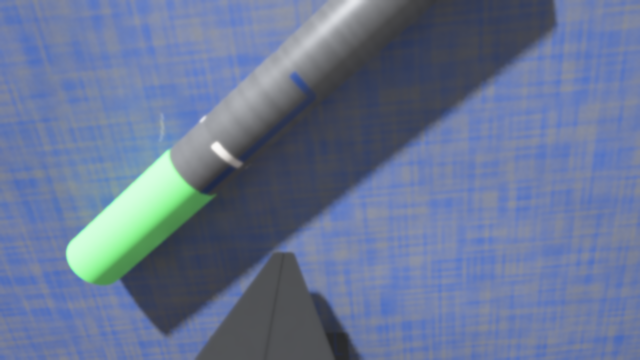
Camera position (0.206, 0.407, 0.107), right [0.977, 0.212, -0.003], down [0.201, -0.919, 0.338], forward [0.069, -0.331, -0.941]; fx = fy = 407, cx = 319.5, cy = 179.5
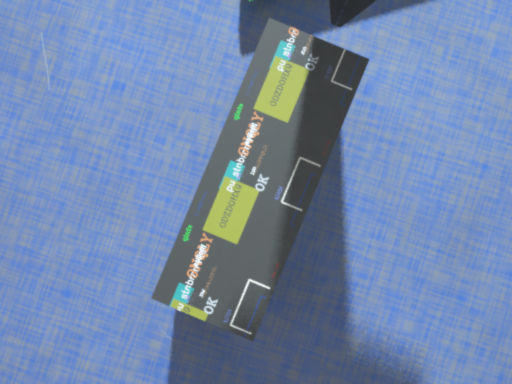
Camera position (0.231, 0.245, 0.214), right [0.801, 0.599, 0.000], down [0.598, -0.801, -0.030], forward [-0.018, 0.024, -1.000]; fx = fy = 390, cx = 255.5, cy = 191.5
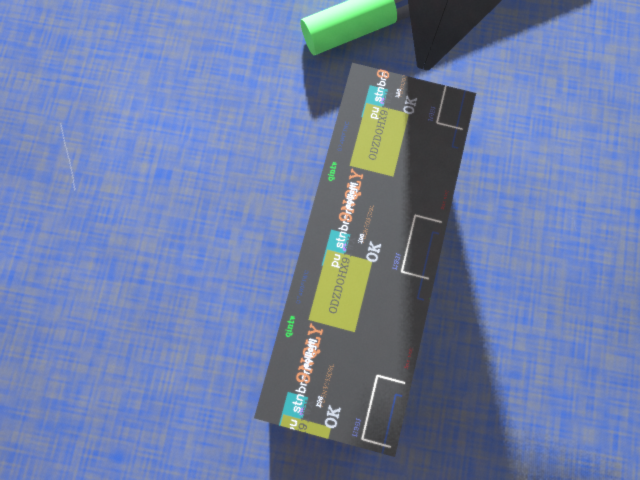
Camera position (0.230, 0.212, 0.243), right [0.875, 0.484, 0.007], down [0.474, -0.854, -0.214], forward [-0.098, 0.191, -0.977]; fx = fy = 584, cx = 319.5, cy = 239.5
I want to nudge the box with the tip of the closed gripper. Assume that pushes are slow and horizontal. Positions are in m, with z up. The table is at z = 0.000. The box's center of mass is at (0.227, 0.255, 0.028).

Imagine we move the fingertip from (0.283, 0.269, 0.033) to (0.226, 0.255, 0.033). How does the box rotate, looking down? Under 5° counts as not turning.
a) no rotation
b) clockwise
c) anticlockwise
a
